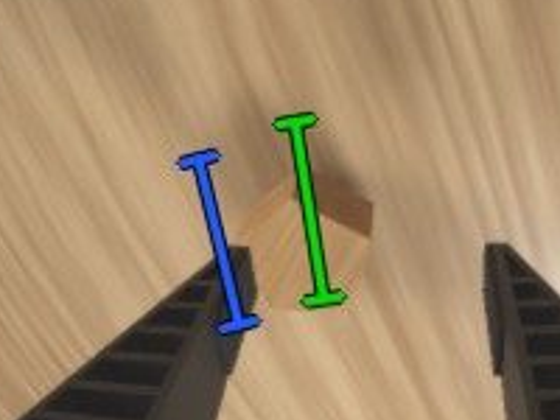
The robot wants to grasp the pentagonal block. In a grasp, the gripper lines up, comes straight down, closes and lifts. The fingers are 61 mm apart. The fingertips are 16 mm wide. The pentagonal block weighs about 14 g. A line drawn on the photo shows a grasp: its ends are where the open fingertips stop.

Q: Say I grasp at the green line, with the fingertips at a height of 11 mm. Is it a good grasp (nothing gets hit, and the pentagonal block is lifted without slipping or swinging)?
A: Yes
